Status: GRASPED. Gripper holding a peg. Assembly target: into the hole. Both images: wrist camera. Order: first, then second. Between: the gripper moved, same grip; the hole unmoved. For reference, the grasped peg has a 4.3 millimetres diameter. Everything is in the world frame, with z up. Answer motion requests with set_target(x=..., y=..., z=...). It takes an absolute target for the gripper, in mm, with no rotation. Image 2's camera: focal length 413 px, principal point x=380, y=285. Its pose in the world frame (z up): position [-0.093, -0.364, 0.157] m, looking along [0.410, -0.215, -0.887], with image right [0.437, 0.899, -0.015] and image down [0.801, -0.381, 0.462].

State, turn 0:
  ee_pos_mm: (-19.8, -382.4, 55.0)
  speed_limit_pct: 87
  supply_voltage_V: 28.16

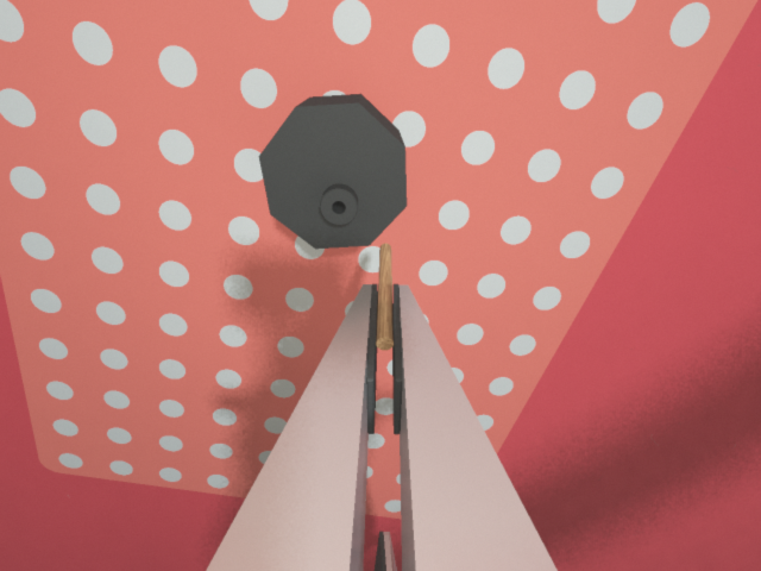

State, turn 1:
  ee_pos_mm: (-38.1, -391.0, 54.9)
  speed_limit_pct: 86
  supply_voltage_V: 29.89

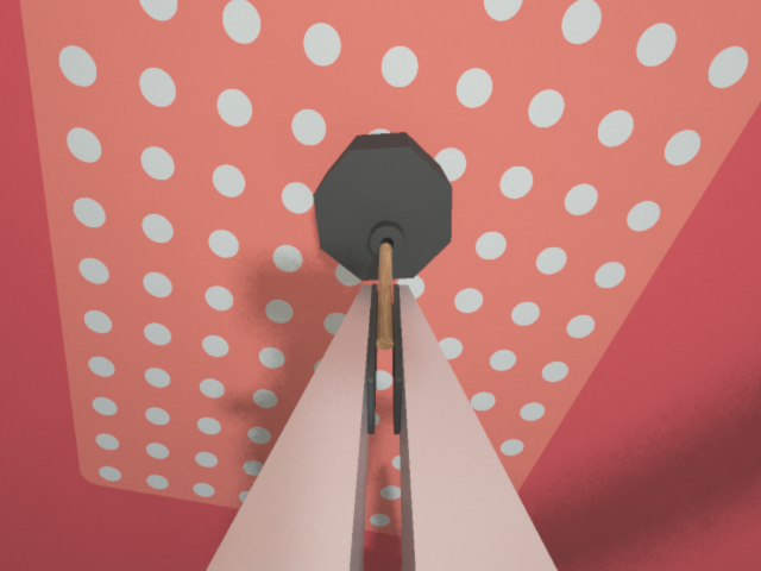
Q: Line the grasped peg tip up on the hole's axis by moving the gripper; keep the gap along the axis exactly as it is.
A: set_target(x=-38.8, y=-390.0, z=54.9)
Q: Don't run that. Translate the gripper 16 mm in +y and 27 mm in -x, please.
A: set_target(x=-65.1, y=-375.0, z=54.9)
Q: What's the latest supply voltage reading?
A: 29.89 V
